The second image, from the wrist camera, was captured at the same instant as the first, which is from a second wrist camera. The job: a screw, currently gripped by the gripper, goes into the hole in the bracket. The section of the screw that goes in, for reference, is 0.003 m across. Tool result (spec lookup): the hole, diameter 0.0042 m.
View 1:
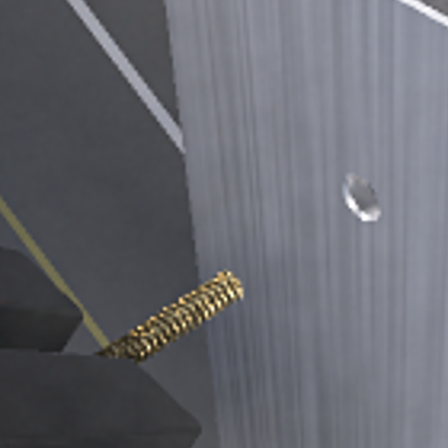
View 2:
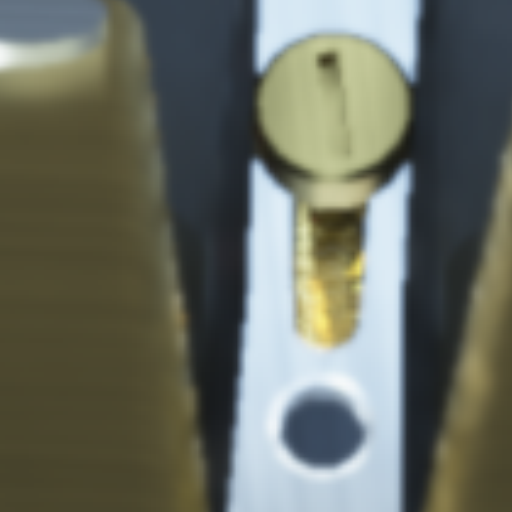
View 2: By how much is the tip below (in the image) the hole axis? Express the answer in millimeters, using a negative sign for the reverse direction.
-0.4

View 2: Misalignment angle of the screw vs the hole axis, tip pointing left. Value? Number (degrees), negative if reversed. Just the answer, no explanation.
0
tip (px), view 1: (233, 283)
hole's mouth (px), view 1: (360, 197)
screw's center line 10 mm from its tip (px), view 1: (147, 339)
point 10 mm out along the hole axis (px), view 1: (282, 248)
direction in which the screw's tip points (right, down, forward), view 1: [0.72, -0.53, 0.44]
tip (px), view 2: (326, 319)
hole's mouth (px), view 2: (322, 425)
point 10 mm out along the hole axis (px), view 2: (325, 367)
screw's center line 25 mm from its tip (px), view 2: (333, 120)
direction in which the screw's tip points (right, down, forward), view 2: [0.01, 0.38, 0.93]
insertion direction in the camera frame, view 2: [0.00, 0.38, 0.92]
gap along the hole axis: 15.9 mm
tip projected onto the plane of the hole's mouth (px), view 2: (322, 416)
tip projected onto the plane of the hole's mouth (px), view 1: (360, 201)
